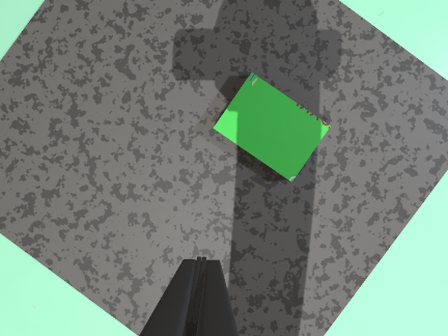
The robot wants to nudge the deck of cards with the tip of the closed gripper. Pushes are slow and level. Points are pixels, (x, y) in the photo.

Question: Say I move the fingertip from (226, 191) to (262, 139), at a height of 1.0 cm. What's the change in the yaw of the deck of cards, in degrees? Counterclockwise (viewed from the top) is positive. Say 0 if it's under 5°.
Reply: 0
